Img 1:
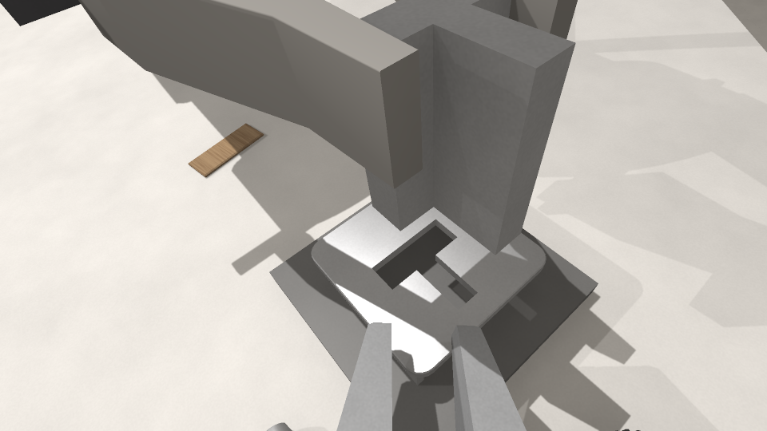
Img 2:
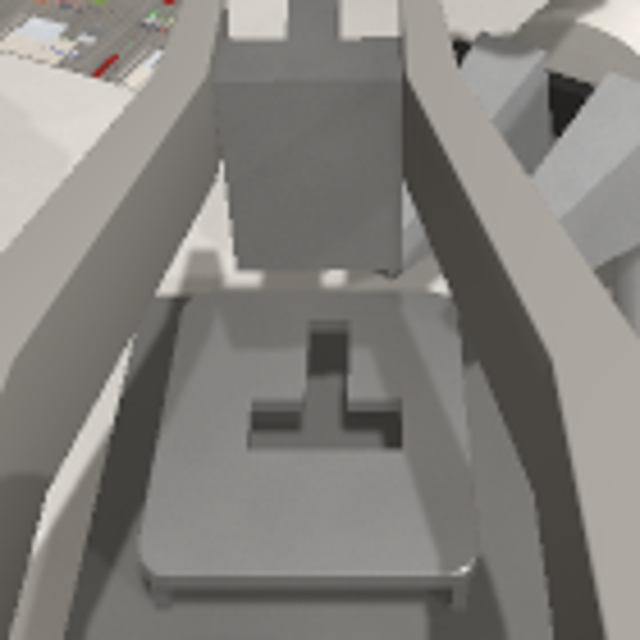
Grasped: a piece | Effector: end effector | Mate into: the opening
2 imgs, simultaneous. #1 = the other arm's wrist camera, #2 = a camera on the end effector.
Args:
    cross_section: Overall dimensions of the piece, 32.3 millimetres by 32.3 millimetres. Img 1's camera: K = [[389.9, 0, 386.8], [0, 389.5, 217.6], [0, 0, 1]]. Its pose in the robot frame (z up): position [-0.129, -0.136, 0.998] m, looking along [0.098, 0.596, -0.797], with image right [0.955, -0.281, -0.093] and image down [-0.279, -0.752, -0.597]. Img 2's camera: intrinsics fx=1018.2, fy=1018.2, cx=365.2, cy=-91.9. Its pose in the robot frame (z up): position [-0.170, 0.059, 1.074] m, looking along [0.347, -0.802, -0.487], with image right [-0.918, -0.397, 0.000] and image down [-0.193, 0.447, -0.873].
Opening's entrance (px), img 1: (434, 270)
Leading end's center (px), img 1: (458, 207)
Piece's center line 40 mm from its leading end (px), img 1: (469, 64)
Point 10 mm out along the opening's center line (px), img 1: (434, 255)
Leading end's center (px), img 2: (322, 207)
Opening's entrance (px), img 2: (327, 380)
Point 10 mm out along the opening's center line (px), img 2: (326, 350)
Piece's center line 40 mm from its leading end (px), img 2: (313, 55)
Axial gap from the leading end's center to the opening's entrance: 44 mm
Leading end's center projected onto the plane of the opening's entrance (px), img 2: (326, 348)
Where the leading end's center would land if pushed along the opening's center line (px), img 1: (452, 284)

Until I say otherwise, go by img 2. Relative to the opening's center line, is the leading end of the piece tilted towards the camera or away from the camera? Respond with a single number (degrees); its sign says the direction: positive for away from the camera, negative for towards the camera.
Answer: 1.5

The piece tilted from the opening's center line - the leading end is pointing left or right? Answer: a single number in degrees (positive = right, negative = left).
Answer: 1.2

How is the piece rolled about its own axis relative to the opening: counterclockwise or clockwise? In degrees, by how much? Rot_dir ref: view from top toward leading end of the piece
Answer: 0.0 degrees

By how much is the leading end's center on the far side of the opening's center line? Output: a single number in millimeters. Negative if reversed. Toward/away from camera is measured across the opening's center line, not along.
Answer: 8

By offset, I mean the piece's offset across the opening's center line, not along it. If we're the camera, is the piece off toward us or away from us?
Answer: away from us

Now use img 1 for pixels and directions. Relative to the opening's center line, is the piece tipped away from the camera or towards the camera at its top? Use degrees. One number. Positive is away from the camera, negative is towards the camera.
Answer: 1.9

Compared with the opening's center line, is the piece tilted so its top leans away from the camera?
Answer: Yes
